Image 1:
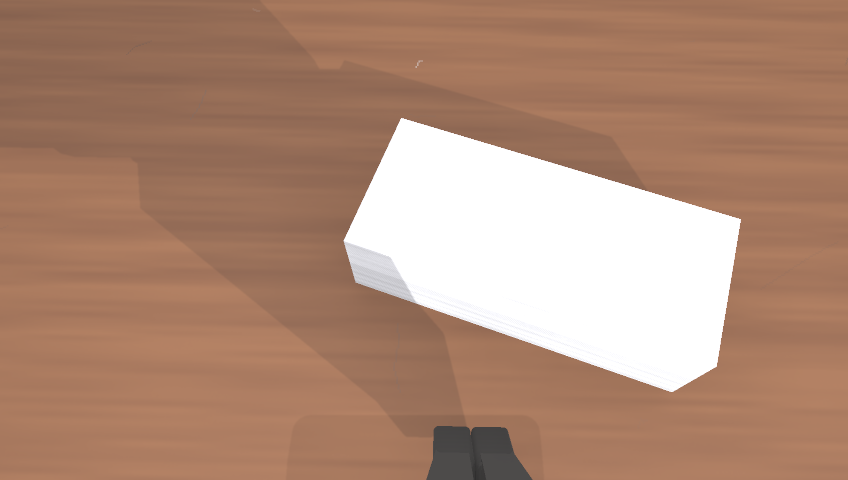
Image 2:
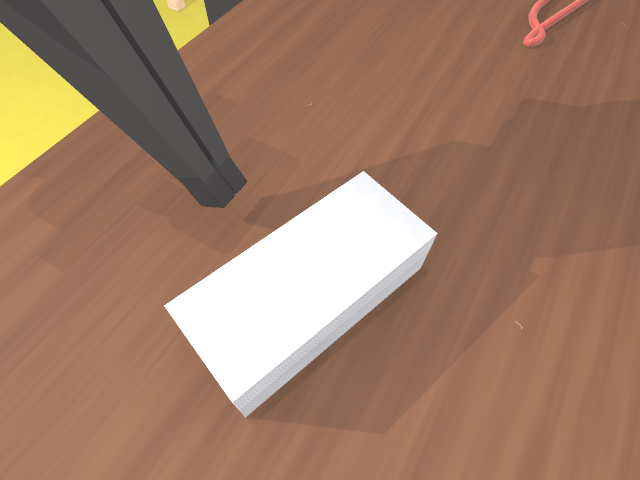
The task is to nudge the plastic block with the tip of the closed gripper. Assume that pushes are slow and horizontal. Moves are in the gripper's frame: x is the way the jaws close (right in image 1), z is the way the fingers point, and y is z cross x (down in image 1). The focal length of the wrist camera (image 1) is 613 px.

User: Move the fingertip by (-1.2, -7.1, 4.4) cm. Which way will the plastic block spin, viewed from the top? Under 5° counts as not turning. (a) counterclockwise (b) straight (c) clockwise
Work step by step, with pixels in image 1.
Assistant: The push goes from (469, 462) to (426, 173).
In image 1, it goes mostly up.
The center of mass is at (534, 253).
The push's line passes left of the center of mass.
Pushing up, left of the center of mass, turns it clockwise.
Answer: c

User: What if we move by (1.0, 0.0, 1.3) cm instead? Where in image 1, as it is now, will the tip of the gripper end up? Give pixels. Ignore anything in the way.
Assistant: (505, 440)

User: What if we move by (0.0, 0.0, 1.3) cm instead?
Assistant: (467, 438)
